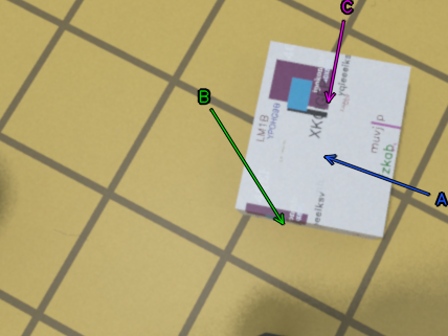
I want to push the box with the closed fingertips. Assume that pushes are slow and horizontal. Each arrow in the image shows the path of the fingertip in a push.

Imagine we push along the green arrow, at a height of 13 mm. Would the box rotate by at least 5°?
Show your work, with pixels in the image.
The push goes from (211, 109) to (282, 223).
In the image, it goes mostly down.
The center of mass is at (322, 143).
The push's line passes left of the center of mass.
Pushing down, left of the center of mass, turns it counterclockwise.
Answer: Yes.
